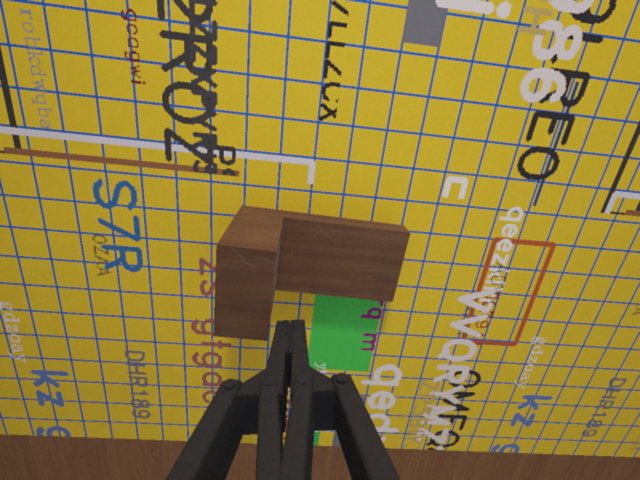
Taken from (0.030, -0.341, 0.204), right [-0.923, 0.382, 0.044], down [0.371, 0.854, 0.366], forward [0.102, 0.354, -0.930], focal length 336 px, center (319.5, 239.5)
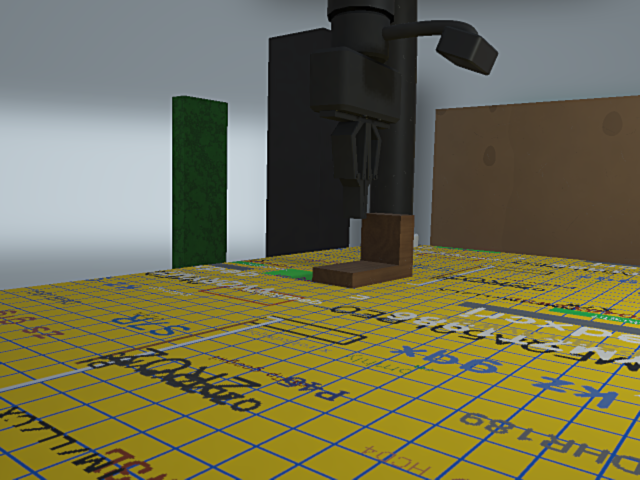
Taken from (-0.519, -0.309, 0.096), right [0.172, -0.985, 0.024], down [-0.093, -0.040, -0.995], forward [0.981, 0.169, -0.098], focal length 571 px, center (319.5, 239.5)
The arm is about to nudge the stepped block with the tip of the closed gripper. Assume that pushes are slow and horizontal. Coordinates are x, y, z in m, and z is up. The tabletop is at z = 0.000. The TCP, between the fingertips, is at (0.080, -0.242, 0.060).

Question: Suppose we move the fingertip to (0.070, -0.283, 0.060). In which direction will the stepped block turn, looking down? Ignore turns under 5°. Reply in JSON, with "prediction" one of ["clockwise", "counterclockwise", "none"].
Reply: {"prediction": "none"}

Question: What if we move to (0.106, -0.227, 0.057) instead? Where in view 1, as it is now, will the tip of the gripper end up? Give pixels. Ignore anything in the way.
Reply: (259, 369)

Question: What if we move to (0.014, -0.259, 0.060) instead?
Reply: (403, 263)

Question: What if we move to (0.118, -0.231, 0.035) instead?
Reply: (242, 345)

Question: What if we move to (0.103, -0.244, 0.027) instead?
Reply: (258, 312)
